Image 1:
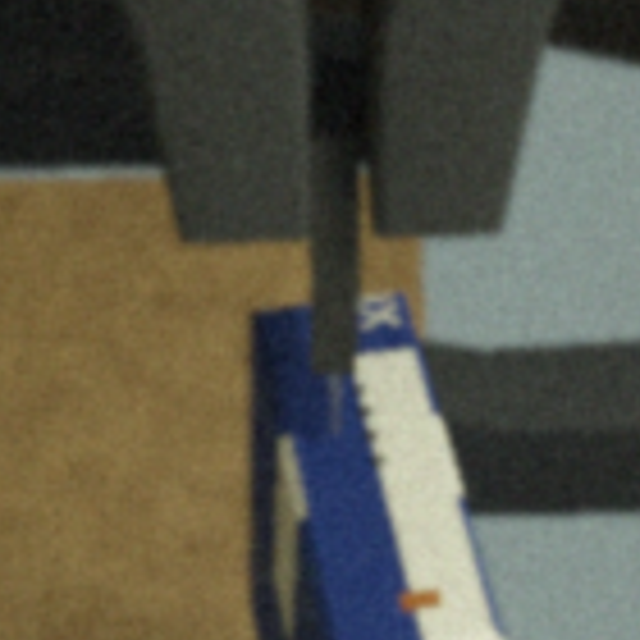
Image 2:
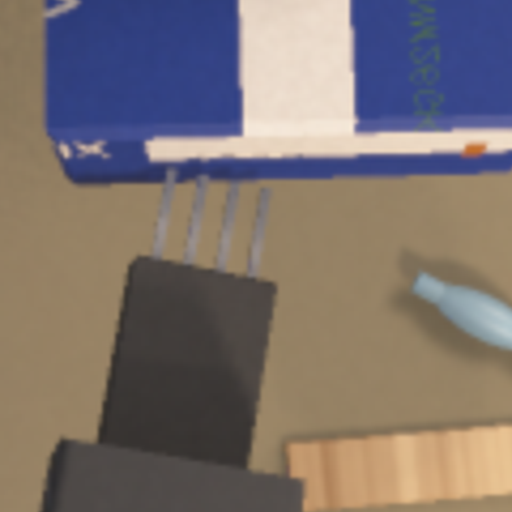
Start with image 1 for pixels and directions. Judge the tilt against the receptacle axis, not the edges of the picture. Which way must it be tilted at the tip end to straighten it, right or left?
left
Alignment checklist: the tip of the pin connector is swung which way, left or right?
right
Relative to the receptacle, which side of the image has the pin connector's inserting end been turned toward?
Right
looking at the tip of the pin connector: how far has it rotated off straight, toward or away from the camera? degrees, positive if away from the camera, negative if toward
-10.2°
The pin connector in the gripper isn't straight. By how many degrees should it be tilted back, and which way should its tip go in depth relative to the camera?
10.2°, tip away from the camera
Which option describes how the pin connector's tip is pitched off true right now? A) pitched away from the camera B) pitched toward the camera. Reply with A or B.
B
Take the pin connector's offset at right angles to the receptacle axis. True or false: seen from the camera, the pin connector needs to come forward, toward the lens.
True
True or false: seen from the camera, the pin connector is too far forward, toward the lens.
False
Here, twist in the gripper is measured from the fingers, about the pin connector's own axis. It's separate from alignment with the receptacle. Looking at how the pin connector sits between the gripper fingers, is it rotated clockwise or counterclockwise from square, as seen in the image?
Clockwise
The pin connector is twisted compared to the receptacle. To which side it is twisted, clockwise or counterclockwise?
Clockwise
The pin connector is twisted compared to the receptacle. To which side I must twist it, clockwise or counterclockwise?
Counterclockwise
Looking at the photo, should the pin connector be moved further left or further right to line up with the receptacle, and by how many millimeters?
Further right, 3 mm
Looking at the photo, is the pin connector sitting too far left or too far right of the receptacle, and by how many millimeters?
Too far left, 3 mm
